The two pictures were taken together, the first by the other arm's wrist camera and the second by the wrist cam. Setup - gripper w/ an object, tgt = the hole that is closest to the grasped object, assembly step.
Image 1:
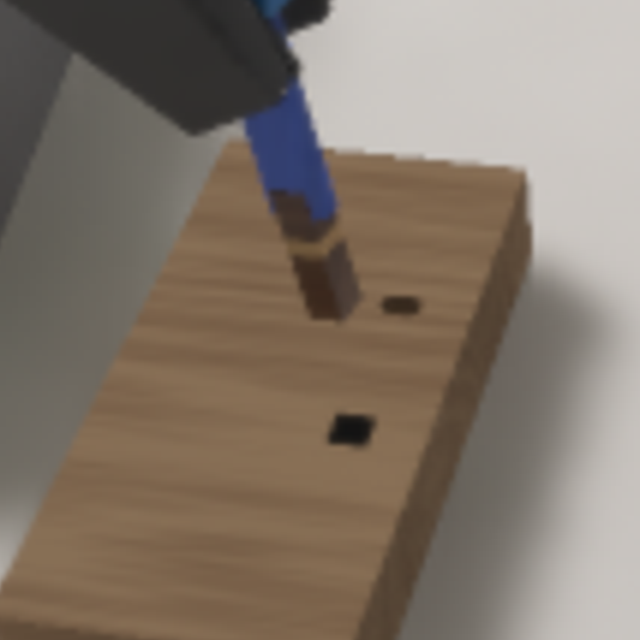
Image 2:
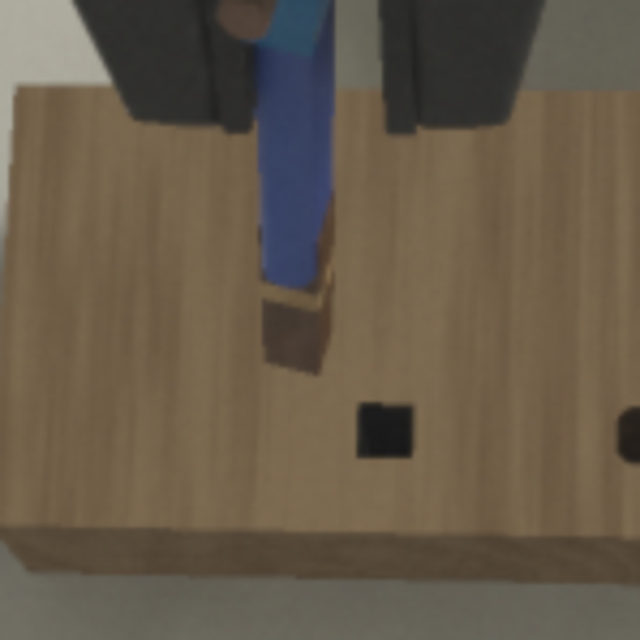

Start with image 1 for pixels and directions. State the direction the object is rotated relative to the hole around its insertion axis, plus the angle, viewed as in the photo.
clockwise, 12°
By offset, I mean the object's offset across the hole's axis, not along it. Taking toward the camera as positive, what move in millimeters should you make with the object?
-4.7 mm
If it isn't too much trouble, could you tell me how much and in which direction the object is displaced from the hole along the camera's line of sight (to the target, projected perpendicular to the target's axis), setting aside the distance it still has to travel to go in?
4.7 mm toward the camera
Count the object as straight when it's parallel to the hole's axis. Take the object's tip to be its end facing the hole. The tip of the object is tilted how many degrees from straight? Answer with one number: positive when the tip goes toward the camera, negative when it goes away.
+9°
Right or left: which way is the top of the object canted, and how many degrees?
Left, 7 degrees
